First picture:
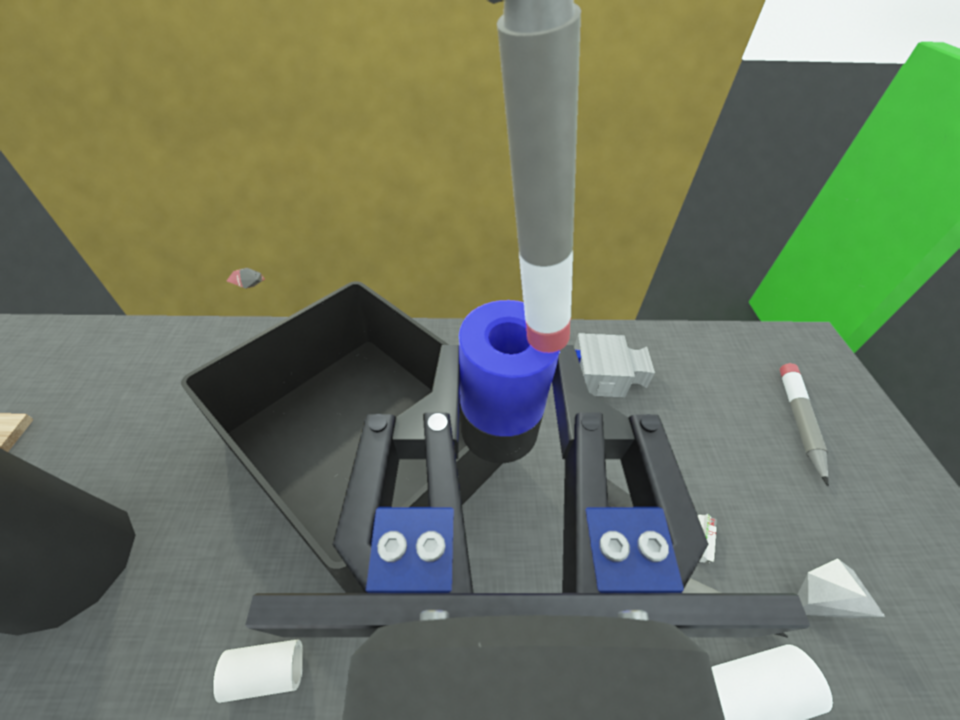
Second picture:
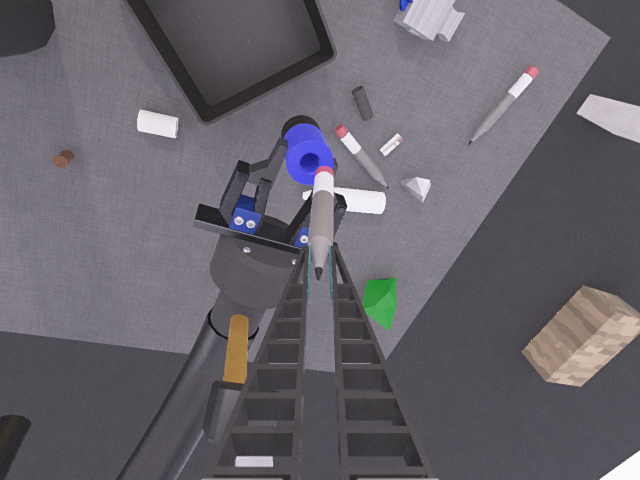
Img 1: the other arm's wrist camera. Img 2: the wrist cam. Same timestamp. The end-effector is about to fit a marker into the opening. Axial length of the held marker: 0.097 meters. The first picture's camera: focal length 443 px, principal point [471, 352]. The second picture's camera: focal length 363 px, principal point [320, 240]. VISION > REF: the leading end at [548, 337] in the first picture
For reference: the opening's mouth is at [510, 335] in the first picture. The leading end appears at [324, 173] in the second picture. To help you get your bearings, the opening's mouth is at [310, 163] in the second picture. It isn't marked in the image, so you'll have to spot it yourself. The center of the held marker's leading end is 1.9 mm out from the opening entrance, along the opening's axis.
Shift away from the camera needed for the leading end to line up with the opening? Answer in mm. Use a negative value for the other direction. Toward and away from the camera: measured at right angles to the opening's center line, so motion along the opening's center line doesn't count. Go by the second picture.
-8.6

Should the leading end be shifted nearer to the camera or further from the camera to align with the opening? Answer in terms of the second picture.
Nearer

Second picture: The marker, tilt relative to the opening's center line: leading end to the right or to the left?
Right

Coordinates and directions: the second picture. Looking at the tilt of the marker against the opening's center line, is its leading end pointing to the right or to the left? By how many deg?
10 degrees right
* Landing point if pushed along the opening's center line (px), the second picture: [323, 172]
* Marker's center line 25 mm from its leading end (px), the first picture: [546, 272]
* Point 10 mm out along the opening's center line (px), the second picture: [312, 170]
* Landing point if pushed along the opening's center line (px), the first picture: [547, 342]
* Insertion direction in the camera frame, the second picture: [-0.15, -0.56, 0.81]
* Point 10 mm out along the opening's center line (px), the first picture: [513, 309]

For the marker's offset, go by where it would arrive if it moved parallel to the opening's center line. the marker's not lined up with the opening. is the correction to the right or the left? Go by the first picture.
to the left

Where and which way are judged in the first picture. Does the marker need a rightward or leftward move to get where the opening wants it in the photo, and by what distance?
Leftward, 10.4 mm
